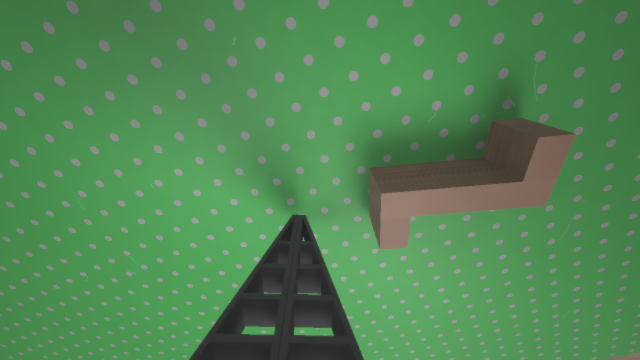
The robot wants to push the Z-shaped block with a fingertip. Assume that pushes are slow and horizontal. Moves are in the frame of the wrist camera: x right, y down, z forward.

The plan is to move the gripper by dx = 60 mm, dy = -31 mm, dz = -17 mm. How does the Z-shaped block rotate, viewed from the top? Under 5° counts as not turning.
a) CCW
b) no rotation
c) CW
c
